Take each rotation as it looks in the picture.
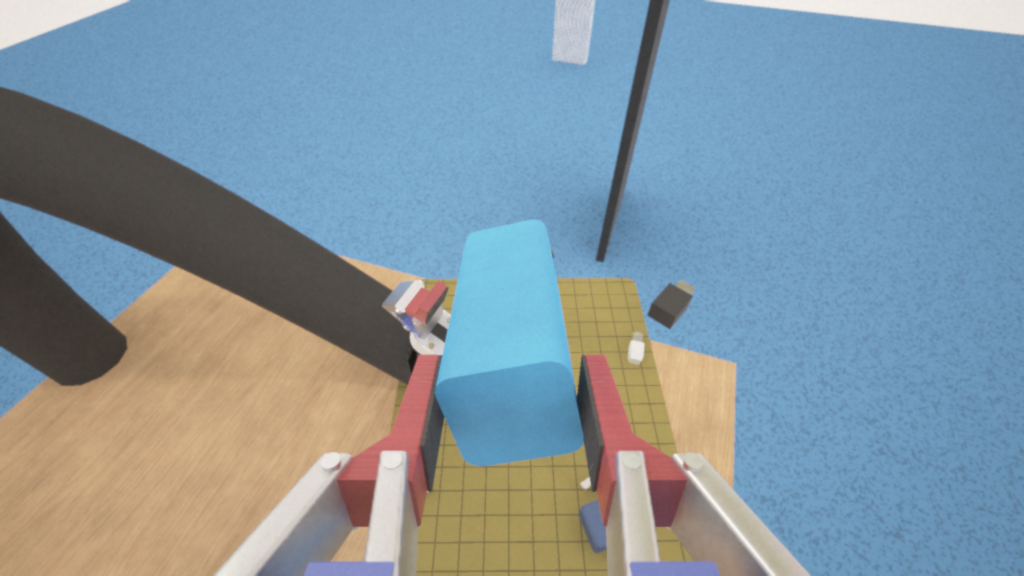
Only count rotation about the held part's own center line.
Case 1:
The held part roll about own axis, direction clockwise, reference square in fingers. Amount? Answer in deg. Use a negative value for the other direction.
-12.9
